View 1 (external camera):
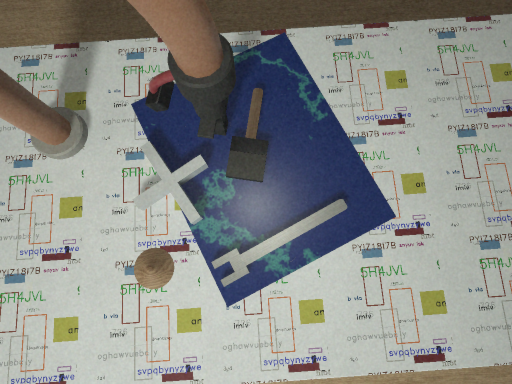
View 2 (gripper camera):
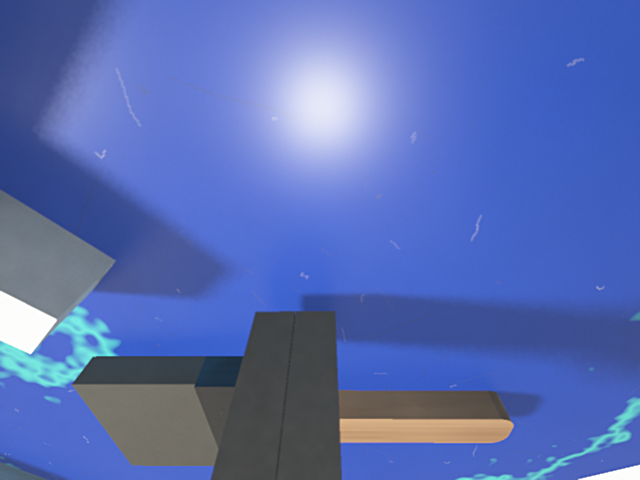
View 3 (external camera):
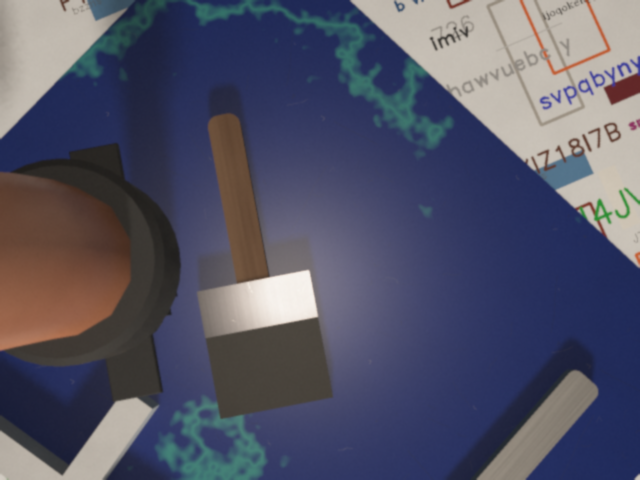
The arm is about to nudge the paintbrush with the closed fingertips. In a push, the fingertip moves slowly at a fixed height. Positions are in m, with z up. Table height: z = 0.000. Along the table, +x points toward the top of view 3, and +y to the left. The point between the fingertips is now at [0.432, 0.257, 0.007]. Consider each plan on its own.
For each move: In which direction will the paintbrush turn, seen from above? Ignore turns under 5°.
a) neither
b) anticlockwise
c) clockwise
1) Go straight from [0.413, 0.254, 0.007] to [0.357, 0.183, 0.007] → b
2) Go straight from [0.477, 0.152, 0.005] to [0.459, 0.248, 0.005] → b
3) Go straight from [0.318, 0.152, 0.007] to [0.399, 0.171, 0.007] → b
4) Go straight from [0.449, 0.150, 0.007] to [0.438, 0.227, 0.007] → b
